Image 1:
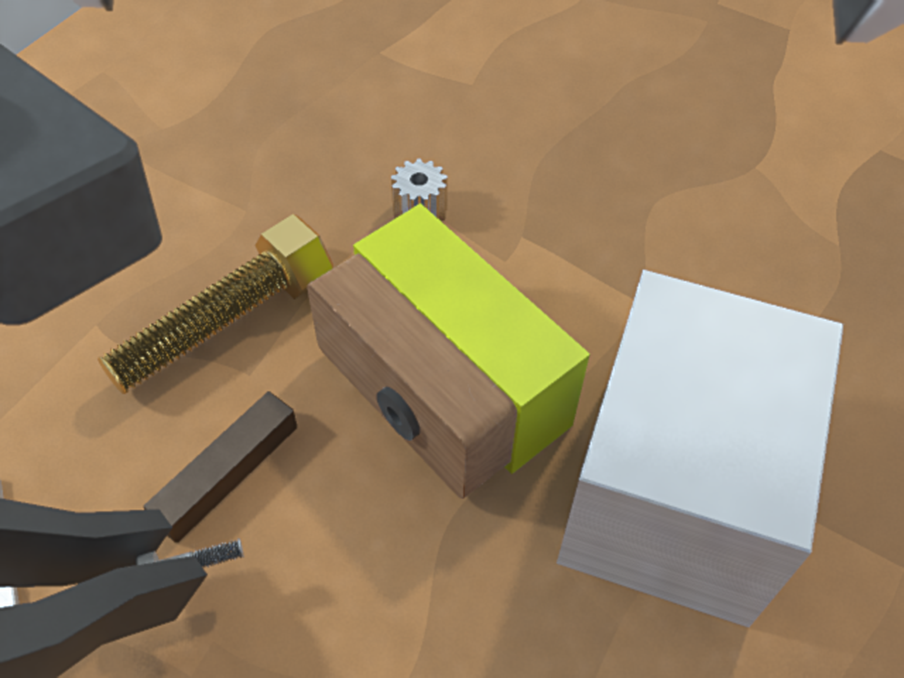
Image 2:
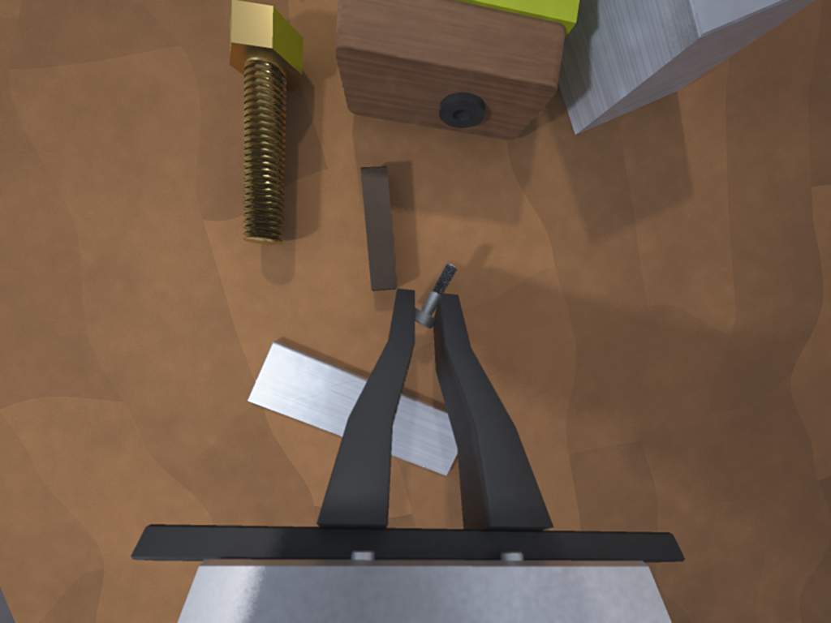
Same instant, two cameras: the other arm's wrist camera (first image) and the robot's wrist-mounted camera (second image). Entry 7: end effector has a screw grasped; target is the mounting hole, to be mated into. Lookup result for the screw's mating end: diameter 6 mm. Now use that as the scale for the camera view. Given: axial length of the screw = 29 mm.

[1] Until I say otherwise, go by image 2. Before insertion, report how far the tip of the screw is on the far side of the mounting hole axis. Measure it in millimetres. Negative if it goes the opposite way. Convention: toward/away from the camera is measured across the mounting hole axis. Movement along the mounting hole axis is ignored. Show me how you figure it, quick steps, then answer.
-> Image 2: tip at (452, 265), mounting hole at (461, 115)
Image 1: tip at (241, 547), mounting hole at (394, 416)
Let g be the gap along the axis, d the offset away from image 2's camera, and s the offset to the right in image 2
s ≈ 3.6 mm
In image 2 it looks 55.1 mm out along the axis: 0.87 g + 0.49 d - 0.01 s = 55.1
In image 1 it looks 5.3 mm across the axis (down is positive): 0.6 d + 0.8 s = 5.3
Solving: g = 61.1 mm, d = 4.0 mm
Answer: 4.0
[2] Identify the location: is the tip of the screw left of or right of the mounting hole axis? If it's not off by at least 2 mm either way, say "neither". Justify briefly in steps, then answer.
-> Tip at (452, 265), mounting hole at (461, 115)
Gap along the axis ≈ 61.1 mm
Pushed straight in, it lands at (469, 121)
Its miss has a component of 8.6 px right
Scale that way ≈ 2.4 px/mm
Offset = 8.6 / 2.4 = 3.6 mm
Answer: right
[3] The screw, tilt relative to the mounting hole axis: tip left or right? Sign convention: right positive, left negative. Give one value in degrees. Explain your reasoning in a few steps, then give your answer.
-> Tip at (452, 265)
20 mm back along its center line: (430, 305)
If it were straight, that would be at (447, 310)
The difference has a component of 17.2 px left
At about 2.23 px/mm, that's 17.2 / 2.23 = 7.7 mm
Its rear end leans asin(7.7 / 20) = 23° that way, so its tip points right
Answer: 23
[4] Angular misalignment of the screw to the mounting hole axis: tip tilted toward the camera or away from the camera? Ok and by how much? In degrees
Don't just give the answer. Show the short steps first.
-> If it were straight, the screw would be seen about 86° from end-on
It's seen about 81° from end-on
Its rear end leans 86 - 81 = 5° toward the camera, so its tip points away from the camera
Answer: away, 5 deg
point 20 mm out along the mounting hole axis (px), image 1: (343, 452)
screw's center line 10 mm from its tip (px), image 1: (207, 557)
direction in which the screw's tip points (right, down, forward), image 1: [0.95, -0.24, 0.19]
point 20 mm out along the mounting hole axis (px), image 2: (455, 165)
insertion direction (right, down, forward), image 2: [0.11, -0.99, -0.09]
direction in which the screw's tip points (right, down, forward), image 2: [0.49, -0.87, -0.04]
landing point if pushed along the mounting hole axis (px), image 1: (403, 430)
